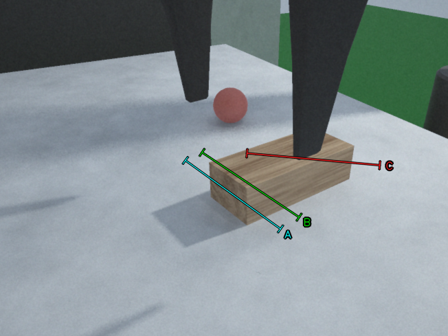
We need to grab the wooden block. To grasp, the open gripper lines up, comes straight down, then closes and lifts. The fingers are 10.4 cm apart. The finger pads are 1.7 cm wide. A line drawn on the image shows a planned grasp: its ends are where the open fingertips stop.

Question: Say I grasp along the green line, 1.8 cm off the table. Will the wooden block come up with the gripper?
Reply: Yes
